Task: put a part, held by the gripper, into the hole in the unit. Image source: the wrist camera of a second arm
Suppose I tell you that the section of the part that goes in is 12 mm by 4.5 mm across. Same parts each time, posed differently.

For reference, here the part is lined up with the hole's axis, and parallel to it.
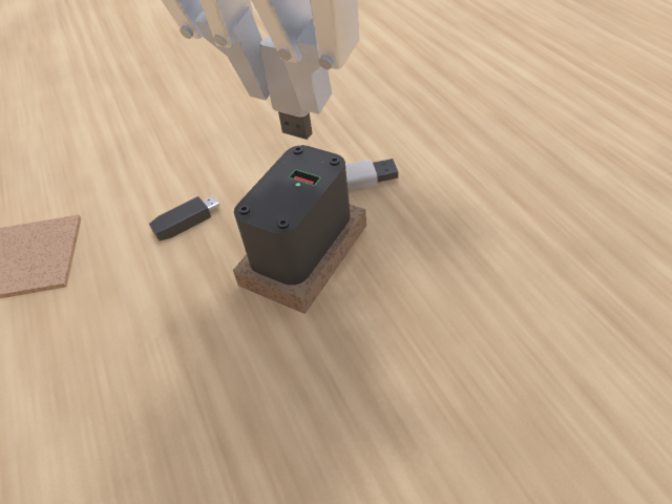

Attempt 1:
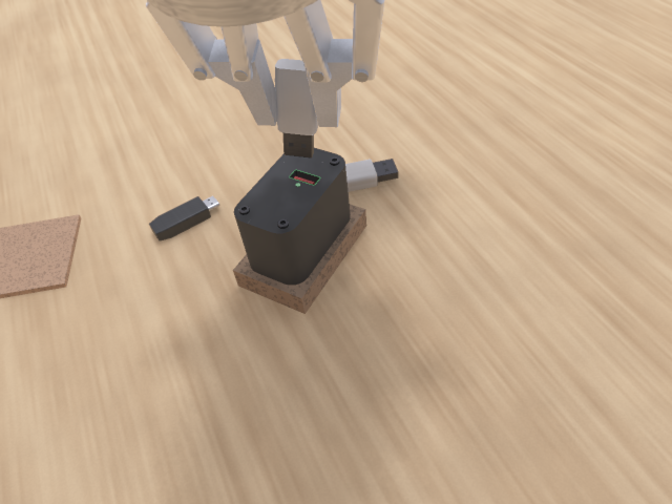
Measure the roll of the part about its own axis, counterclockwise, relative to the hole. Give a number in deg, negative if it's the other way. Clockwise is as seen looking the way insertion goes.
+20

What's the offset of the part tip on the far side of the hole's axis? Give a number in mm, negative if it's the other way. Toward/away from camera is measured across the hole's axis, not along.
+1.3

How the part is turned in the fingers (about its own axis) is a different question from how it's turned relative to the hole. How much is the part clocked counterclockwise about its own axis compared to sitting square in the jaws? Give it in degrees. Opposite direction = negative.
0

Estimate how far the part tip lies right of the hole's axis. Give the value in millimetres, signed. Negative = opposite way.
-0.8
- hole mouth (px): (304, 177)
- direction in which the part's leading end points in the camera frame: [-0.02, 0.73, 0.69]

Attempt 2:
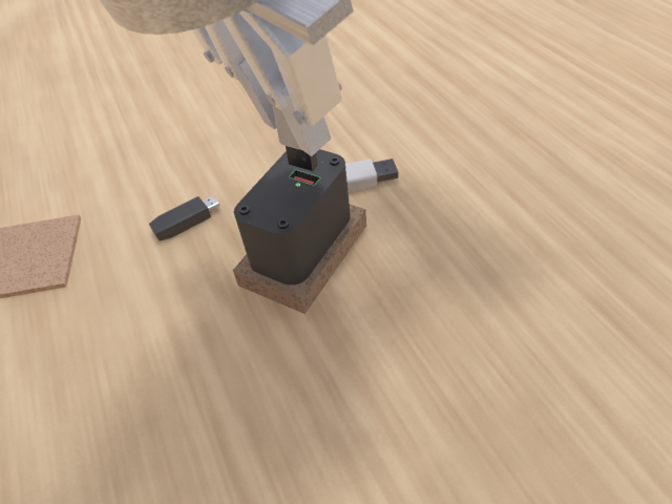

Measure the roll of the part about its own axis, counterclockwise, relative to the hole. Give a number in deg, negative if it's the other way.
+1

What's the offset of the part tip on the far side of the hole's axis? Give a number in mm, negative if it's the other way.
-1.6

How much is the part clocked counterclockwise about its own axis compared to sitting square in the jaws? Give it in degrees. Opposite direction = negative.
+22

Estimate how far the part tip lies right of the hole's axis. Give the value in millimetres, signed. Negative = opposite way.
+0.3
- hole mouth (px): (304, 177)
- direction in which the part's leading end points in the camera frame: [0.09, 0.66, 0.75]

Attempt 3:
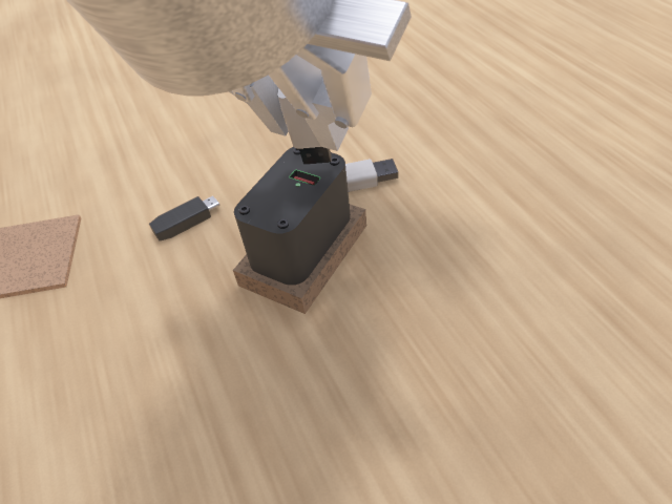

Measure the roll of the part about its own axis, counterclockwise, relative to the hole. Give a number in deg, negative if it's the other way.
+26

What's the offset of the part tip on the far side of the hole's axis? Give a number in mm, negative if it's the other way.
+2.9

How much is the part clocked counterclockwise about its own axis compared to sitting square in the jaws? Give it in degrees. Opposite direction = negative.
+26

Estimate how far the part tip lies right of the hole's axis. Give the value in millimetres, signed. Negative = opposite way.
+6.6
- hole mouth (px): (304, 177)
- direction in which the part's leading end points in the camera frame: [0.16, 0.54, 0.83]

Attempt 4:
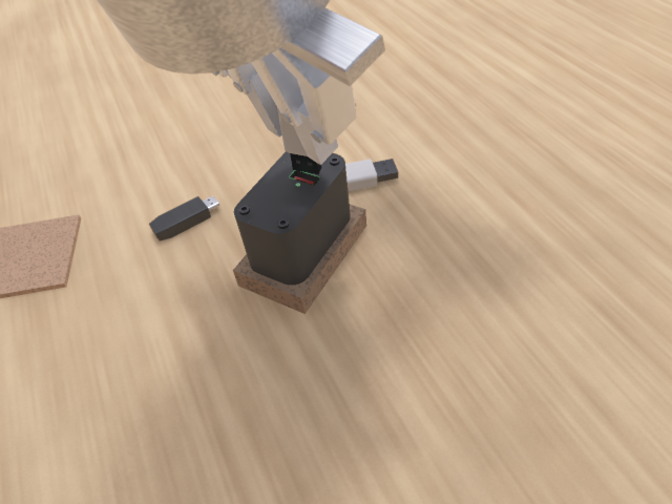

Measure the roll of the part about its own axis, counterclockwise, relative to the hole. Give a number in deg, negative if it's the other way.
+11

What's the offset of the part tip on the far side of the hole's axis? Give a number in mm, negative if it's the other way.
+1.8

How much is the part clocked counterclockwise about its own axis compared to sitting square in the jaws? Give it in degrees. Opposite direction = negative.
+27

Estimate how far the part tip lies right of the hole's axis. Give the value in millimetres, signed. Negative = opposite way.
+1.6
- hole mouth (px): (304, 177)
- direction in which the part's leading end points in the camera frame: [0.06, 0.59, 0.80]

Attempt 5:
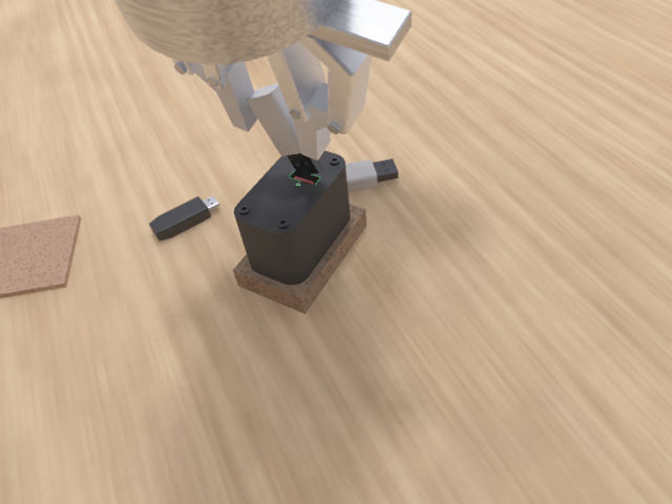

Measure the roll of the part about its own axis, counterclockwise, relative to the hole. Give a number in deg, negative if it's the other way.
0

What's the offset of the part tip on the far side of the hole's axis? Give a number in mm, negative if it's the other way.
-2.7

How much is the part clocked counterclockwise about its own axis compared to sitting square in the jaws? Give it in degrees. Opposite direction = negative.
0

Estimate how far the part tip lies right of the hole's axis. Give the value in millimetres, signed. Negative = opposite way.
+3.3
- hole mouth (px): (304, 177)
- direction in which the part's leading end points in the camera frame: [0.46, 0.72, 0.52]

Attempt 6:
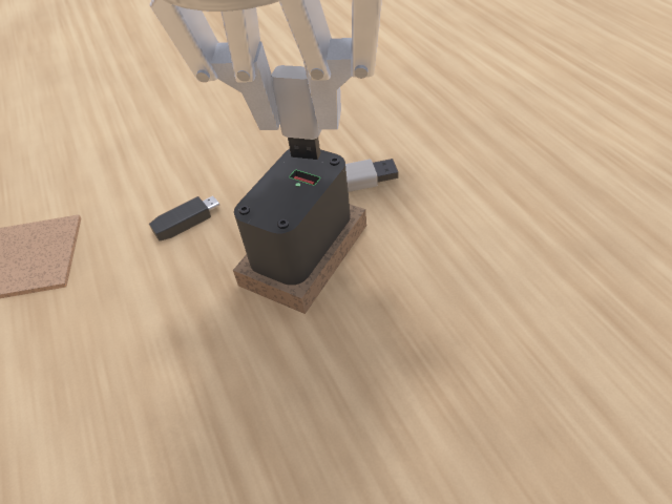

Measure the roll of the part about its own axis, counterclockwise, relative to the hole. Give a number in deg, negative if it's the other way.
+14

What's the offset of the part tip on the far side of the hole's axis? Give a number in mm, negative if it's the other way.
+1.8

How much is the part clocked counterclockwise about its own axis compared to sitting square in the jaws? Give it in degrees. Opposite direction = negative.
-7

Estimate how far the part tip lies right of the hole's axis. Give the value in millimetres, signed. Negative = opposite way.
+2.0
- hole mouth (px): (304, 177)
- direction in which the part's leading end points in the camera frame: [0.09, 0.66, 0.75]

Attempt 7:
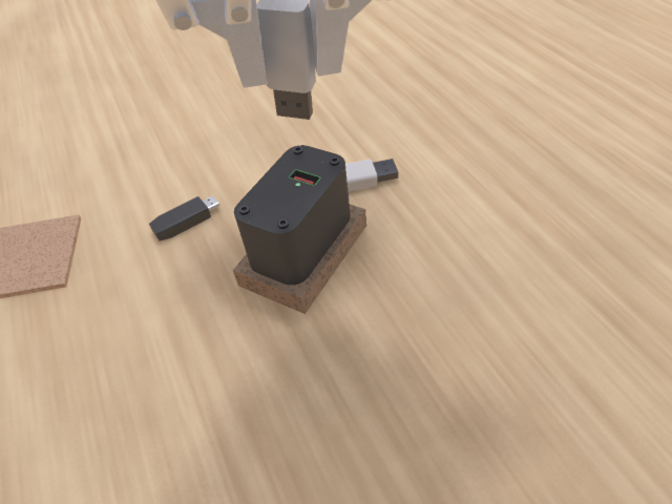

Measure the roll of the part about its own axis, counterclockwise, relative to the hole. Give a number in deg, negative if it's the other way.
+15

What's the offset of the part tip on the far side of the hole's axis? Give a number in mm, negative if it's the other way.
-20.5

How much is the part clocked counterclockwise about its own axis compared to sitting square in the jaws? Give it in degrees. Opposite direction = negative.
-27

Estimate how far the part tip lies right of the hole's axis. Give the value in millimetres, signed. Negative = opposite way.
+0.3
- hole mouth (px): (304, 177)
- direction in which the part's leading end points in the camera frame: [0.04, 0.65, 0.76]
